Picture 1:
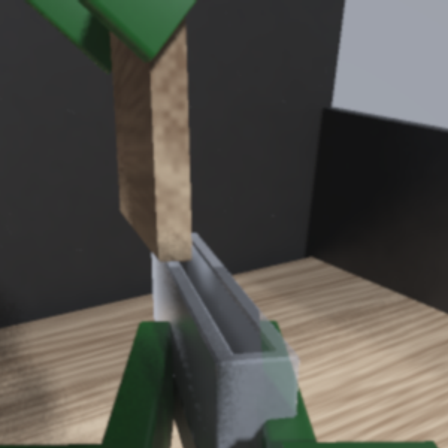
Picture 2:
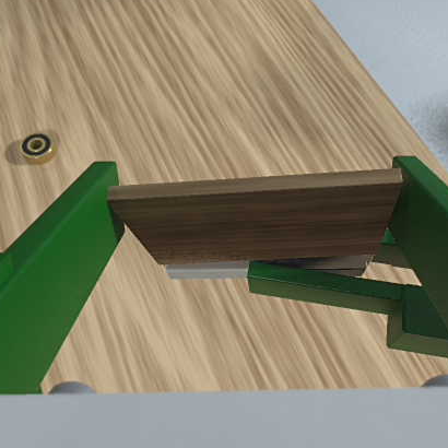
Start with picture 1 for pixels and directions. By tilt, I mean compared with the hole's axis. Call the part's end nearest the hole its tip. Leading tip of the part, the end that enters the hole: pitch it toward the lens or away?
Away
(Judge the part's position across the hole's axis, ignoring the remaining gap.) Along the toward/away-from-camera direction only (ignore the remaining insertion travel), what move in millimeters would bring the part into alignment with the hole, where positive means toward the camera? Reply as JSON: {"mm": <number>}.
{"mm": -1}
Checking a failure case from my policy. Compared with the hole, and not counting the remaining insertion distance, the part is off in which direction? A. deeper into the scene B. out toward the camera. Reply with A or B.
B
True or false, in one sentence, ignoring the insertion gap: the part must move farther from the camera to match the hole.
True, it must move farther from the camera.
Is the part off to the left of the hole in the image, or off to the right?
It's off to the left.
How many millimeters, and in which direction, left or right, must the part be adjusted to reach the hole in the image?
10 mm, right
